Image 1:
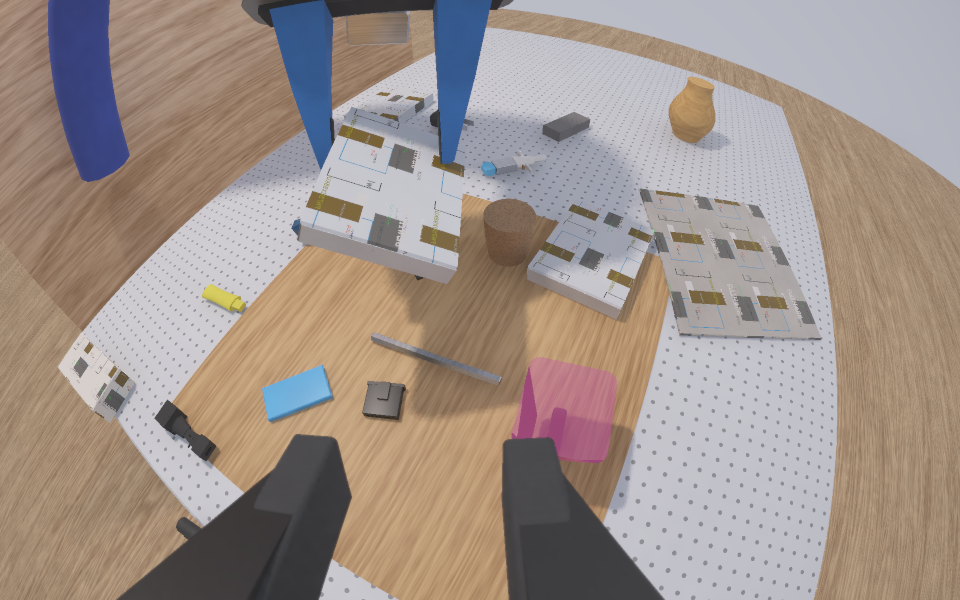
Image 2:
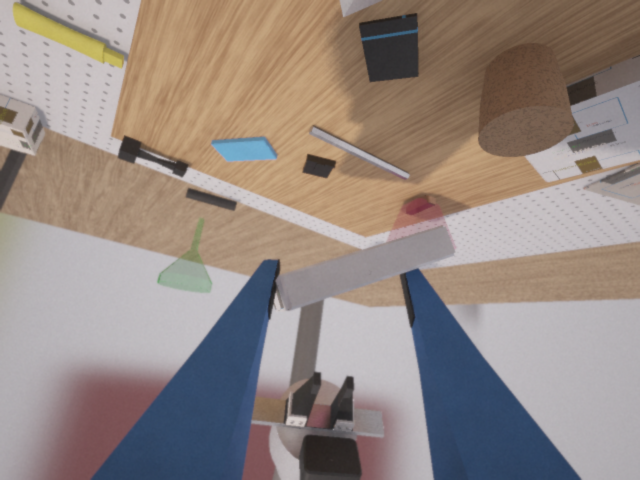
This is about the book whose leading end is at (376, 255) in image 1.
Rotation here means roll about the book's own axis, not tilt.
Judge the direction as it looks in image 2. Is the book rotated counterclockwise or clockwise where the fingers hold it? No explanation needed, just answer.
counterclockwise
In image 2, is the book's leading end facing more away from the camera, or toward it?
away
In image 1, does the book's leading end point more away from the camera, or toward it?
toward
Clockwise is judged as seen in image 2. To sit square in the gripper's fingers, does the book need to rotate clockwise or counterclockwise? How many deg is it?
22° clockwise
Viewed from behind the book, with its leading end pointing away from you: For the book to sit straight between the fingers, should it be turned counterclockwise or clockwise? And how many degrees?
22° clockwise
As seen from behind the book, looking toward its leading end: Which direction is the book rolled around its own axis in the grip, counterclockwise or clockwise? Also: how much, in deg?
22° counterclockwise
